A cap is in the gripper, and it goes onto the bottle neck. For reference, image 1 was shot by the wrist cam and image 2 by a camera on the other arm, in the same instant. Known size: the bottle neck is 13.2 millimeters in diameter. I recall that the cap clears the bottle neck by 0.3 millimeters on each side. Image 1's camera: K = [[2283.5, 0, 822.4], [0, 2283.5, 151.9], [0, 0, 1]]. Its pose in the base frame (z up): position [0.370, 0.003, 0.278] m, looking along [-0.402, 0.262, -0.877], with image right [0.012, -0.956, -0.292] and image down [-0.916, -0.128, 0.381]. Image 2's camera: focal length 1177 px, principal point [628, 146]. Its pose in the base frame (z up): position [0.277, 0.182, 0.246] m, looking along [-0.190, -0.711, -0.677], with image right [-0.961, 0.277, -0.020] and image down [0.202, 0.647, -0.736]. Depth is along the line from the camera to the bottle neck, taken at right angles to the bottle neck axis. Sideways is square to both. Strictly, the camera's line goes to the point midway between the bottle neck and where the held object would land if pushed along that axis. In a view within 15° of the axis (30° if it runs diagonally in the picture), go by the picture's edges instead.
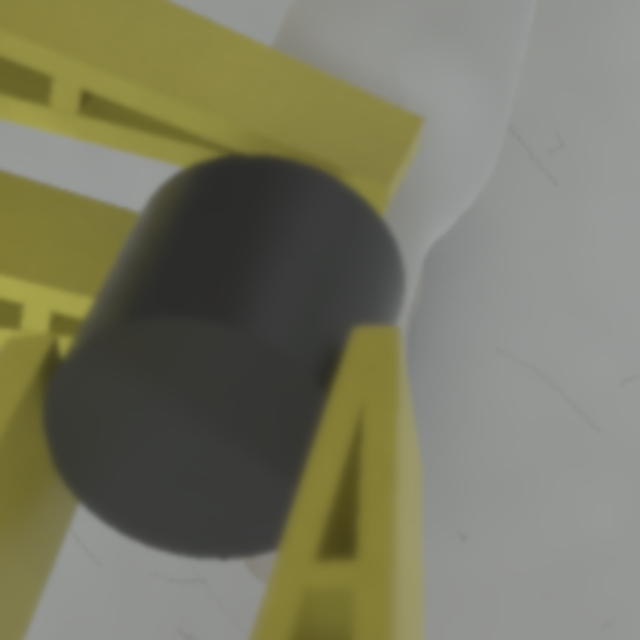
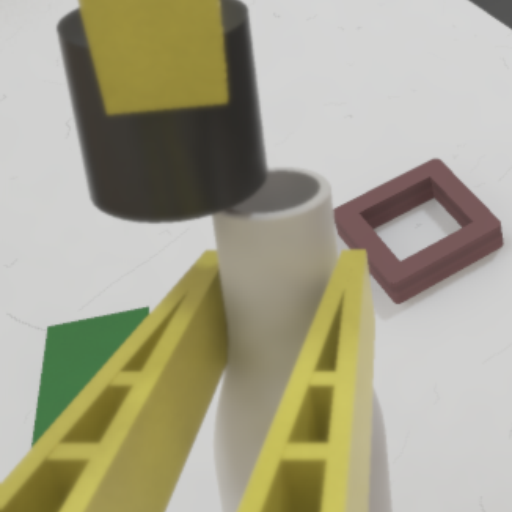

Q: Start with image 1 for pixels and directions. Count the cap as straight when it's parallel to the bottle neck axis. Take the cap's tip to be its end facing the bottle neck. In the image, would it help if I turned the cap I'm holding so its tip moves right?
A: No
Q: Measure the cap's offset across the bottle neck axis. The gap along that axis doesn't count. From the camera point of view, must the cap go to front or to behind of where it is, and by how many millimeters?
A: To behind, 8.5 mm
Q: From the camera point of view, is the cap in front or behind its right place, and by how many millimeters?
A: In front, 8.5 mm
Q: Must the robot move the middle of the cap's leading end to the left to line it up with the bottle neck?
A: No
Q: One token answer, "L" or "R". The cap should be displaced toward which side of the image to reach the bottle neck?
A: R
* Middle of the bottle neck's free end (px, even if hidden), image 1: [298, 359]
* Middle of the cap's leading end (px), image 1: [270, 267]
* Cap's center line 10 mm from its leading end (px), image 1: [233, 354]
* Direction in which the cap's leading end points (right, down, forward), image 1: [0.03, -0.51, 0.86]
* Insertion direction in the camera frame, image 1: [0.00, -0.51, 0.86]
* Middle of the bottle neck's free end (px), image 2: [270, 191]
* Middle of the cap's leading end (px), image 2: [181, 182]
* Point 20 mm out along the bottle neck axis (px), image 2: [250, 21]
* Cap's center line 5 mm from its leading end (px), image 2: [174, 141]
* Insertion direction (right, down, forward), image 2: [-0.02, 0.91, 0.41]
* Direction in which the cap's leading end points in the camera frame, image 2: [-0.03, 0.90, 0.44]
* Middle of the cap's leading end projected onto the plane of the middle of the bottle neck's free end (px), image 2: [183, 201]
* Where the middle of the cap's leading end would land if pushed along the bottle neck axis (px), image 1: [277, 249]
